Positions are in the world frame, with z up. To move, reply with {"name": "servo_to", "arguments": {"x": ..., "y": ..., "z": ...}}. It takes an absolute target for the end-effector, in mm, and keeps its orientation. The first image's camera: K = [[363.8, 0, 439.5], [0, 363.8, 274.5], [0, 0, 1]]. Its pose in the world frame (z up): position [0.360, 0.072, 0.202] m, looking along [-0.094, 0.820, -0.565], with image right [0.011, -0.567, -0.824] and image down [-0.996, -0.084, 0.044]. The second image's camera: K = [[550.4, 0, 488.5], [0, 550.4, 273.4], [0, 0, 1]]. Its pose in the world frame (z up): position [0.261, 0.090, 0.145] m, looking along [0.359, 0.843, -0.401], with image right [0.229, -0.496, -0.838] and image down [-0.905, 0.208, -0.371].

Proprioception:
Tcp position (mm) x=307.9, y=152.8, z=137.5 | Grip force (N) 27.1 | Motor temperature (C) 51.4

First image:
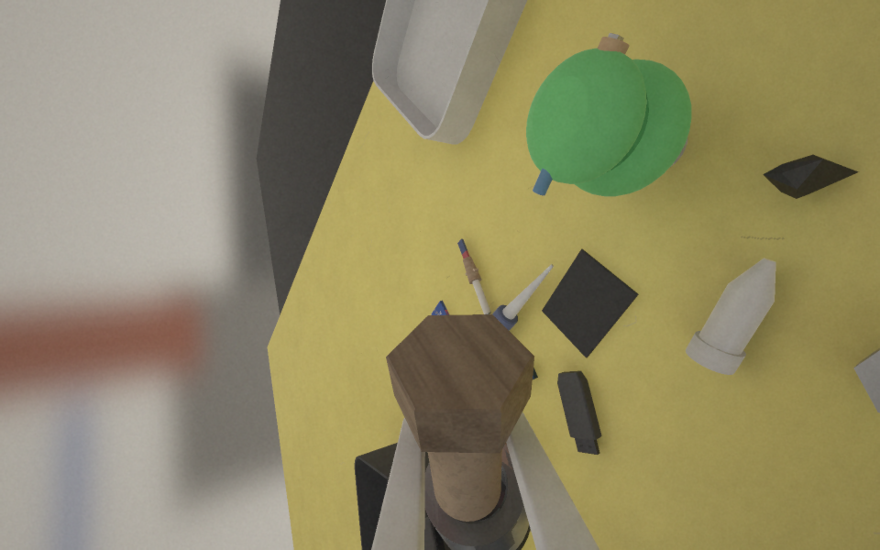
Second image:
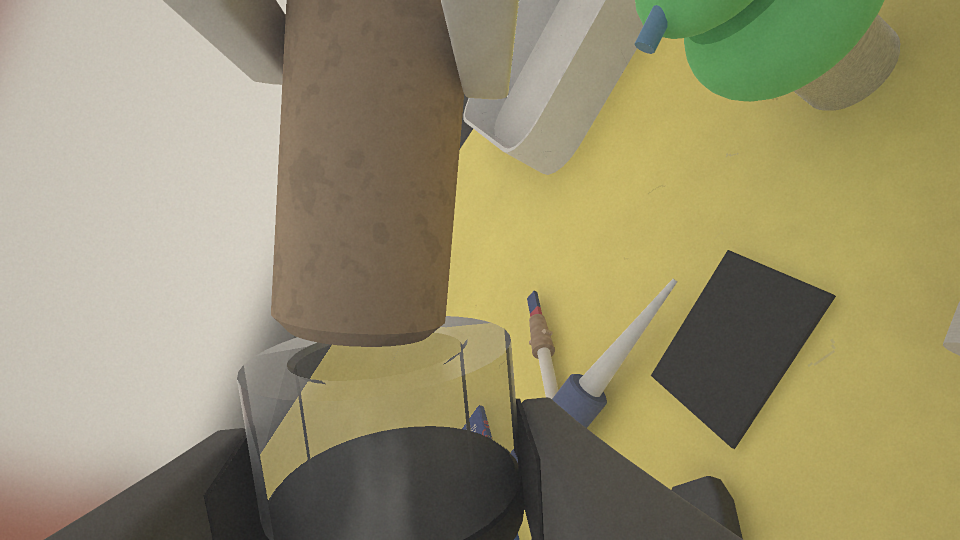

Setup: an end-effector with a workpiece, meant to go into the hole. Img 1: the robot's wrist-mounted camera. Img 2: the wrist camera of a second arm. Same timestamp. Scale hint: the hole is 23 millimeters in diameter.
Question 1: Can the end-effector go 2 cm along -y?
{"name": "servo_to", "arguments": {"x": 307.9, "y": 132.8, "z": 137.5}}
